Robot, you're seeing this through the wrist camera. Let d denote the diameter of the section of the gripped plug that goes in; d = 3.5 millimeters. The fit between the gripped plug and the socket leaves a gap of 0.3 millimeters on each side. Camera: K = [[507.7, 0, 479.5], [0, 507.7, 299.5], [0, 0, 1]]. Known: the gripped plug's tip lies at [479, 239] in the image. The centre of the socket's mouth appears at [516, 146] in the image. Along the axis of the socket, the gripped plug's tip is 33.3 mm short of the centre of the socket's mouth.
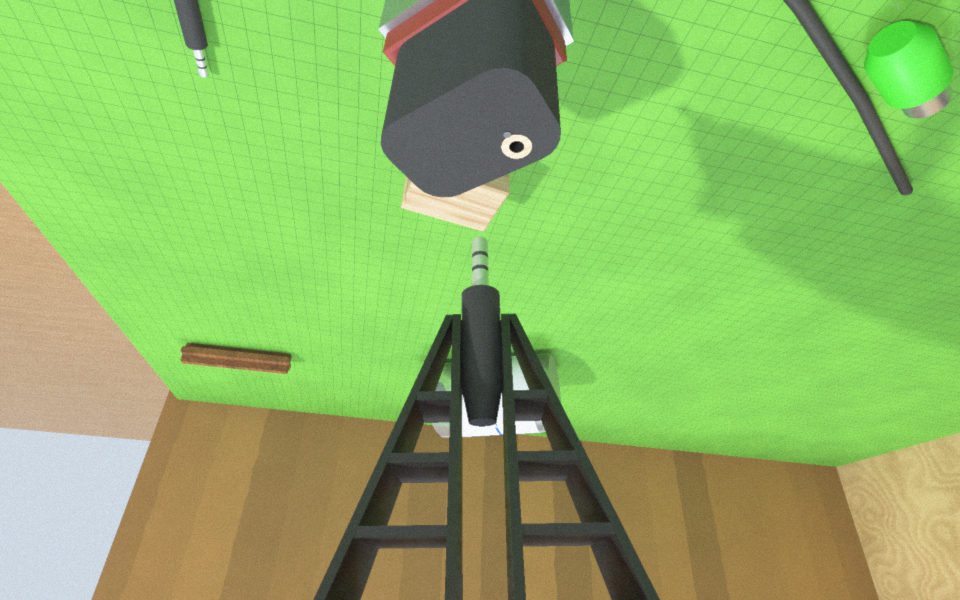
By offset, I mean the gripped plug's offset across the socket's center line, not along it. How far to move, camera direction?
4 mm away from the camera.
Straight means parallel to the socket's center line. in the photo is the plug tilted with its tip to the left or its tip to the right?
left
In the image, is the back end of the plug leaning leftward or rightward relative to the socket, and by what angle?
Rightward, 3°
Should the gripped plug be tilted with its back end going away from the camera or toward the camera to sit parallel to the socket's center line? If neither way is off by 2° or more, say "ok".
ok
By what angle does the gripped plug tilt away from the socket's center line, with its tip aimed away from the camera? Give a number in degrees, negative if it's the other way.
-1
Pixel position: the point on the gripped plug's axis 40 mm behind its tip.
[482, 419]
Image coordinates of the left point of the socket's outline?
[508, 146]
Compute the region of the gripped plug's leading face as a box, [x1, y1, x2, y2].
[474, 236, 485, 243]
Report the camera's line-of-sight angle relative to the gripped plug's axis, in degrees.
53°
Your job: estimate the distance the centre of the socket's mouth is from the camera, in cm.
13.7 cm
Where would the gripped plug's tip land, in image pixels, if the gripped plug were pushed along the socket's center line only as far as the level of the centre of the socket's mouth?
[484, 135]
